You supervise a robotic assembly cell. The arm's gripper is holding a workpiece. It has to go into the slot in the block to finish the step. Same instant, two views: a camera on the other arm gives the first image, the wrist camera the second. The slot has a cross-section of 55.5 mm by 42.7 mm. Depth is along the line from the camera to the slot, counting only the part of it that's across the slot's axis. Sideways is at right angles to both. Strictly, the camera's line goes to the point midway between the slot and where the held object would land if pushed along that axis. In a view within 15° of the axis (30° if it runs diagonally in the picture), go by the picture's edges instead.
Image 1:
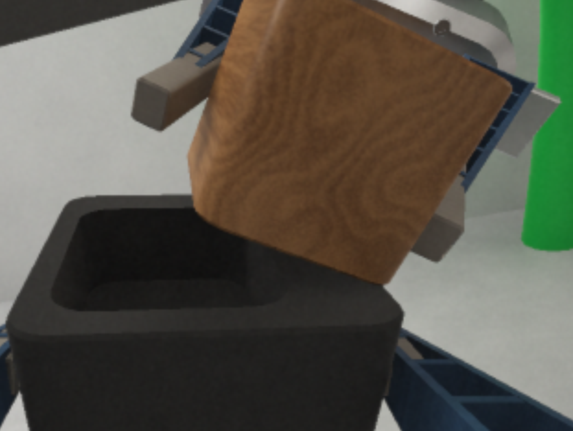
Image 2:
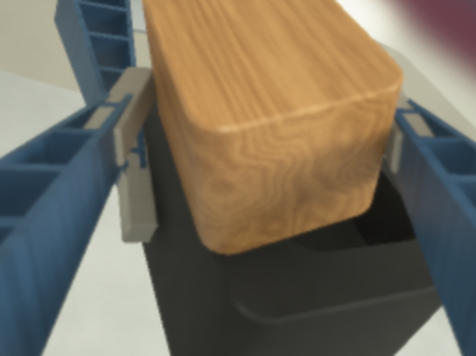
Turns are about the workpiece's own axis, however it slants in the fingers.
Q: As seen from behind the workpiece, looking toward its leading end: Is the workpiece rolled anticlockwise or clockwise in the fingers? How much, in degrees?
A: 21° anticlockwise
